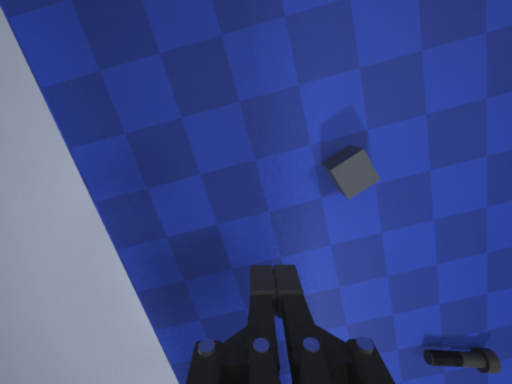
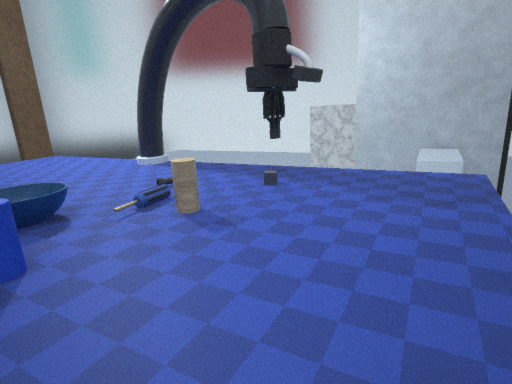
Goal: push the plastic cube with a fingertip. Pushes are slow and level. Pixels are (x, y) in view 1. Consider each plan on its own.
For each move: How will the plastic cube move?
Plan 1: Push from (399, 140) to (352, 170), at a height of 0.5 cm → It slides, and turns clockwise by about 30° (seen from above).
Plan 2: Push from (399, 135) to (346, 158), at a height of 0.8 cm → It slides, and turns counterclockwise by about 50° (seen from above).
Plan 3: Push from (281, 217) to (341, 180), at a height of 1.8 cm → It slides along with almost no turn.
